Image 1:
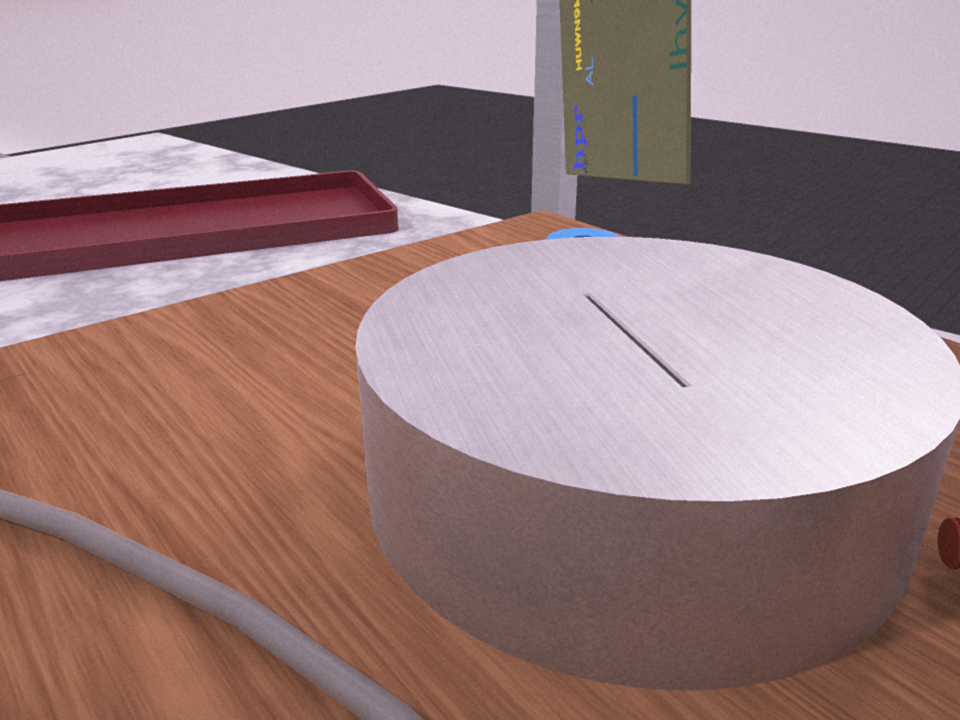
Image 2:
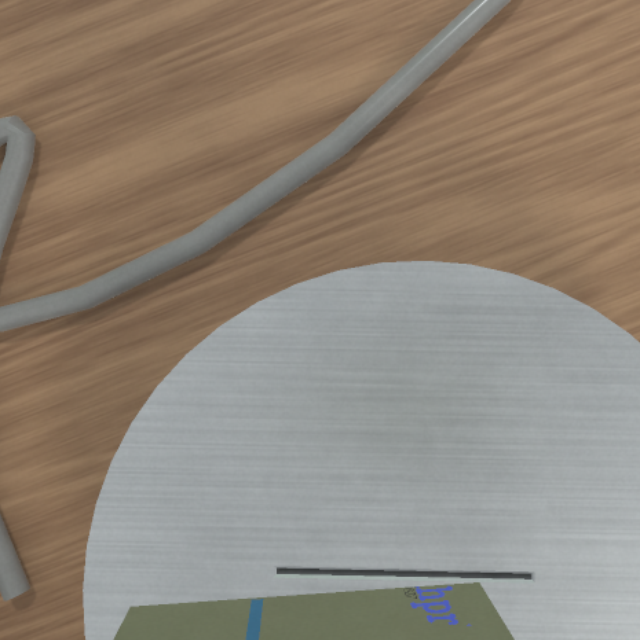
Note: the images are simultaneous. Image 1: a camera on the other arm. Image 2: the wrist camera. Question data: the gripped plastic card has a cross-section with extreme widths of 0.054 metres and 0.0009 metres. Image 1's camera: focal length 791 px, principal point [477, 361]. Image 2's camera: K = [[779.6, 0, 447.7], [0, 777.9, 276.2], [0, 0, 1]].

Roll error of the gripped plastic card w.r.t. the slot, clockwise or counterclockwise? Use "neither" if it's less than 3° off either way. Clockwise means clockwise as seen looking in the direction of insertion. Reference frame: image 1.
neither
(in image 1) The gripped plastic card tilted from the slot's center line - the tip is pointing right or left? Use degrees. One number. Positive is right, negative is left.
6
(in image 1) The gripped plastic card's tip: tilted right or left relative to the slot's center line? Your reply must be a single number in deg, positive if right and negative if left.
6
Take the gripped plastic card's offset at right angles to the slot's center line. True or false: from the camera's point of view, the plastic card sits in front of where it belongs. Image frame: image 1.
True
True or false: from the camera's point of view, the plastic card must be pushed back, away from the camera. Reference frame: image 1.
True
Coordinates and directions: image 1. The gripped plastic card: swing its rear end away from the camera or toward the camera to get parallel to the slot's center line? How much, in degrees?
10° toward
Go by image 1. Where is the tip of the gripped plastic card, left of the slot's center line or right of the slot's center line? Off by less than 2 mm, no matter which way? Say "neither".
Left
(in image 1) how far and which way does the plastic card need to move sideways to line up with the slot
6 mm right
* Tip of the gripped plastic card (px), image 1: [618, 178]
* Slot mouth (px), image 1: [630, 334]
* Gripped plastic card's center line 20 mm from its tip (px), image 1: [616, 75]
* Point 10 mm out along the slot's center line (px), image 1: [634, 297]
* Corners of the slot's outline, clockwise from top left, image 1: [586, 296], [590, 295], [686, 383], [681, 383]
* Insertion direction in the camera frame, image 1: [0.01, 0.89, 0.46]
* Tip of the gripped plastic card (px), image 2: [312, 596]
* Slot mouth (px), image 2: [403, 574]
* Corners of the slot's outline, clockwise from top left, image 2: [280, 569], [527, 574], [527, 580], [280, 575]
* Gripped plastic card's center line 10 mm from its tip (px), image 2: [313, 623]
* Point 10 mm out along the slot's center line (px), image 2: [400, 593]
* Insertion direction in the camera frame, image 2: [0.01, 0.01, 1.00]
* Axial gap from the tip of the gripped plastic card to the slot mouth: 43 mm
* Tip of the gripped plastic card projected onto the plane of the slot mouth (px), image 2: [348, 515]
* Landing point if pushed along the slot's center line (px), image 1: [604, 362]
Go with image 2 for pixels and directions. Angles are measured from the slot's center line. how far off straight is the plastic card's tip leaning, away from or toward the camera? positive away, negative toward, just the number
+4°
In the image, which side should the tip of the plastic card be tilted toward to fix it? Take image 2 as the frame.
Right
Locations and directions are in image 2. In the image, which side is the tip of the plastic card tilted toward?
Left
